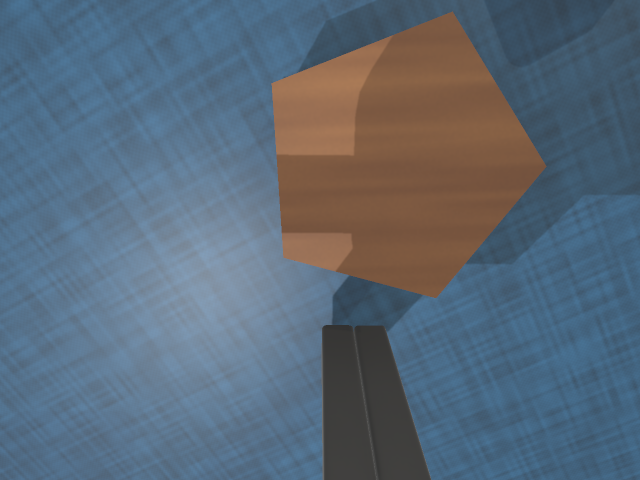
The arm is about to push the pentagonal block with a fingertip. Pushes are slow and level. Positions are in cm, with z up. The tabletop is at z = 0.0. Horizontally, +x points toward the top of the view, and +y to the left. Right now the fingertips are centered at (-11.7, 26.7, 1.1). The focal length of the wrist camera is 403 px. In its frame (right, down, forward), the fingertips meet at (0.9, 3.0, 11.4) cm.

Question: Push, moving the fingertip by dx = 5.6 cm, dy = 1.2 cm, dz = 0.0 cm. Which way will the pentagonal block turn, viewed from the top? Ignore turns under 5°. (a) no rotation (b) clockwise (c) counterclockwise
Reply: b

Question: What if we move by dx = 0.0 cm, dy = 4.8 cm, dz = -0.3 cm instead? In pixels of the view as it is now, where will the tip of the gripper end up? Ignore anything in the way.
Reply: (187, 338)

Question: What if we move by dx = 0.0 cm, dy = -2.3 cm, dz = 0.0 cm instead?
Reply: (433, 344)

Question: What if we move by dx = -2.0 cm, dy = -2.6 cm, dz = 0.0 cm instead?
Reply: (437, 403)
